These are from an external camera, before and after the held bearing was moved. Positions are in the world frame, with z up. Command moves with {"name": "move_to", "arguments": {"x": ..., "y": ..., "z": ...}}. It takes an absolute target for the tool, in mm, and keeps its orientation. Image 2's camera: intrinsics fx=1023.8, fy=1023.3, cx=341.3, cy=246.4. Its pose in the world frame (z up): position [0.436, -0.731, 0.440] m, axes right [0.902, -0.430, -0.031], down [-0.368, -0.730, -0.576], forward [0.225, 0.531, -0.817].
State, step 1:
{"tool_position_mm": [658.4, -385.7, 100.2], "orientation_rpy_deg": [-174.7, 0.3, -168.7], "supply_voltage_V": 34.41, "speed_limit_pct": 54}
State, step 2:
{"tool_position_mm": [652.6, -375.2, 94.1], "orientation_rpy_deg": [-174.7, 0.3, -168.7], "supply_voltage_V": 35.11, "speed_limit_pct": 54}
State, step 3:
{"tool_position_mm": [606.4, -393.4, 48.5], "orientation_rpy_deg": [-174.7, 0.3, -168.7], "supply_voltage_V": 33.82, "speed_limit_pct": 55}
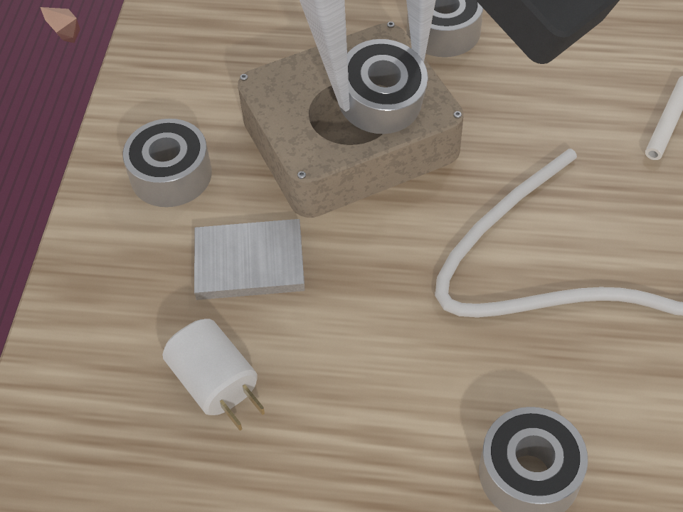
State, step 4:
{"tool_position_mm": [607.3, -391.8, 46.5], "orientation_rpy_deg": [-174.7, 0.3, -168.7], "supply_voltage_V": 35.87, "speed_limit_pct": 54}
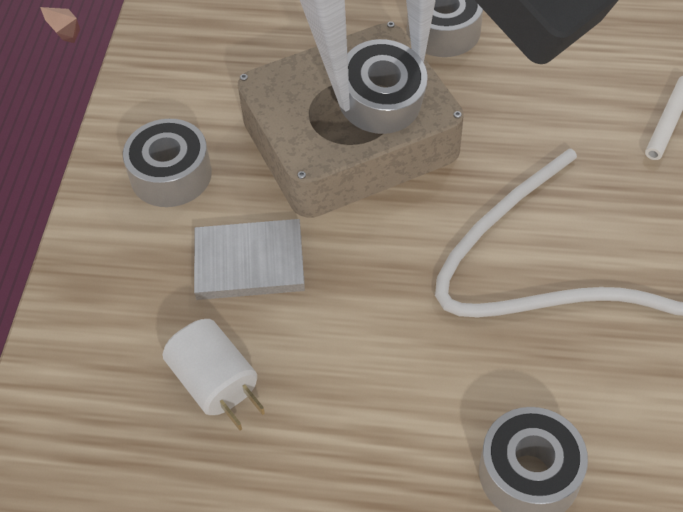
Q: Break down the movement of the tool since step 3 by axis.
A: [0.9, 1.6, -2.0]
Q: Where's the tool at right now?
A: [607.3, -391.8, 46.5]
